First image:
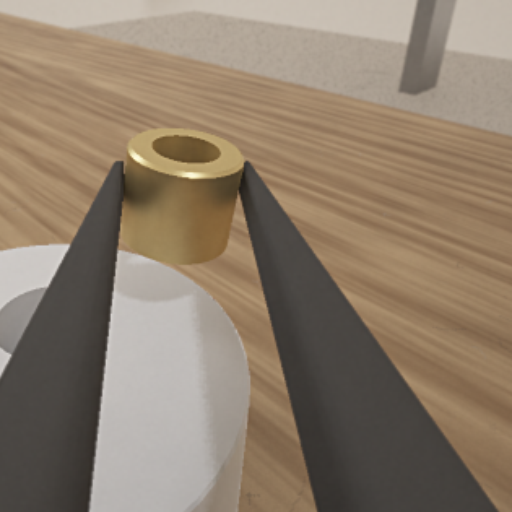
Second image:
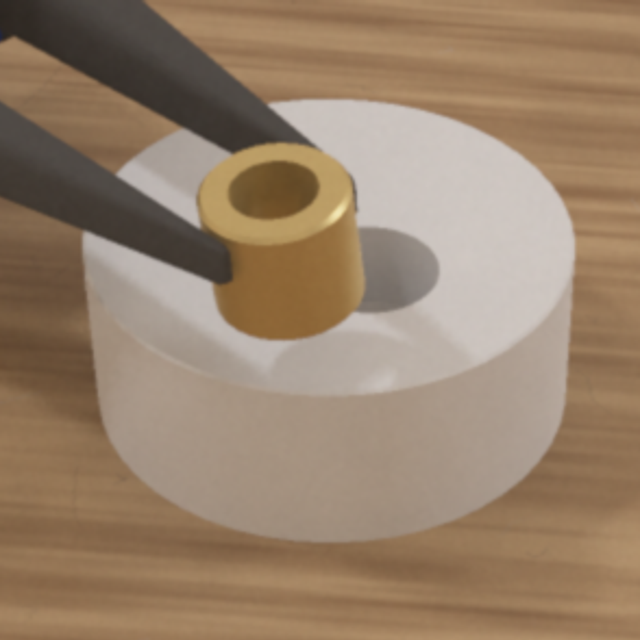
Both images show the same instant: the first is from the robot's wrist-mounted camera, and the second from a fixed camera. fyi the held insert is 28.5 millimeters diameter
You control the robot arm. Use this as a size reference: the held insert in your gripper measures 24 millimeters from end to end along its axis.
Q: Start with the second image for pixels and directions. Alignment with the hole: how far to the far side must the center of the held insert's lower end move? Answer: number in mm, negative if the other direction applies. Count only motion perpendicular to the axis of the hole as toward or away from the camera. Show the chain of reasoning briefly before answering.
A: The second image: bottom at (289,289), hole at (368,269)
The first image: bottom at (173,232), hole at (50,319)
Let g be the gap along the axis, d the offset away from the second image's camera, and s the offset to the right in the second image
s ≈ -15.6 mm
In the second image it looks -3.9 mm out along the axis: 0.8 g + 0.6 d + 0.01 s = -3.9
In the first image it looks 17.2 mm out along the axis: 0.78 g - 0.36 d + 0.52 s = 17.2
Solving: g = 18.3 mm, d = -30.6 mm
So: 30.6
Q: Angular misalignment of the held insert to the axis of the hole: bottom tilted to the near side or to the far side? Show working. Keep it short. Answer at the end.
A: If it were straight, the held insert would be seen about 52° from end-on
It's seen about 49° from end-on
Its top leans 52 - 49 = 3° to the near side, so its bottom points to the far side
So: far side
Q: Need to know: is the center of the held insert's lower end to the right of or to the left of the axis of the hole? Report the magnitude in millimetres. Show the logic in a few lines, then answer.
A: Bottom at (289,289), hole at (368,269)
Gap along the axis ≈ 18.6 mm
Pushed straight in, it lands at (292,365)
Its miss has a component of 78.3 px left
Scale that way ≈ 5.03 px/mm
Offset = 78.3 / 5.03 = 15.6 mm
So: 15.6 mm left
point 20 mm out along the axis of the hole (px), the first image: (42,254)
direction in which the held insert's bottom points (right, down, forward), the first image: [-0.10, 0.88, 0.46]
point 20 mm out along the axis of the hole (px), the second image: (368,187)
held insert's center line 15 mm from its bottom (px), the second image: (279,228)
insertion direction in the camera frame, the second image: [-0.04, 0.69, 0.72]
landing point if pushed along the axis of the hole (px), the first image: (172,290)
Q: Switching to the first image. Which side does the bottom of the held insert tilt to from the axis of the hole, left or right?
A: left
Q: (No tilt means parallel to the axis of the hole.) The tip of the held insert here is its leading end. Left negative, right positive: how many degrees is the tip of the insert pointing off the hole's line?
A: -6°
